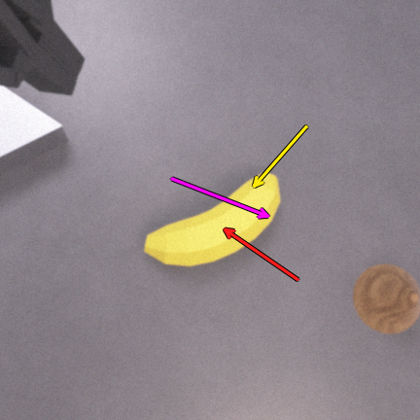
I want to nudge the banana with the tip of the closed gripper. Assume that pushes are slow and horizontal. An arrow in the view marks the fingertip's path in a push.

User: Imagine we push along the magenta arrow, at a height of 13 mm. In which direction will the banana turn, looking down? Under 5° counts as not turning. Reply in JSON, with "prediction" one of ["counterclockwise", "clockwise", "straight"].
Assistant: {"prediction": "clockwise"}
